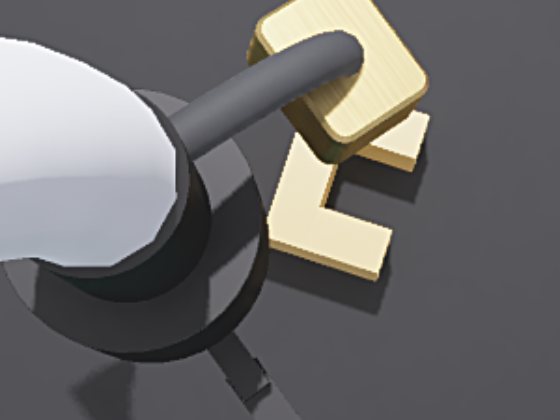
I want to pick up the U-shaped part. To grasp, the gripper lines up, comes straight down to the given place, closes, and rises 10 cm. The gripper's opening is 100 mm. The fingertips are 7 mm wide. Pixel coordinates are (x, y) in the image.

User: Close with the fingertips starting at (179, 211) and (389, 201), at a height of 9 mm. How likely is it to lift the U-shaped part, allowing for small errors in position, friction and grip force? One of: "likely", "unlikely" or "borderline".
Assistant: likely
